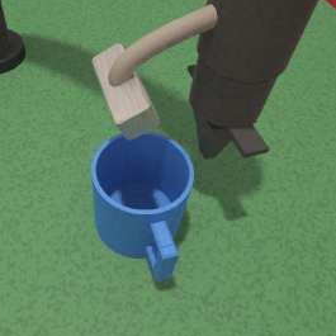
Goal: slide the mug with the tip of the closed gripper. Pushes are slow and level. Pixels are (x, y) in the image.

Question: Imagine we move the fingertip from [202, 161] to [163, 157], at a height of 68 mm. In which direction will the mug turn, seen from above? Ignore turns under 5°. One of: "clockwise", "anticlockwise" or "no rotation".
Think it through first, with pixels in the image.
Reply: In the image, it goes mostly left.
The center of mass is at [140, 204]. Projected to the push's height, it's at [143, 183].
The push's line passes above the center of mass.
Pushing left, above the center of mass, turns it counterclockwise.
Answer: anticlockwise
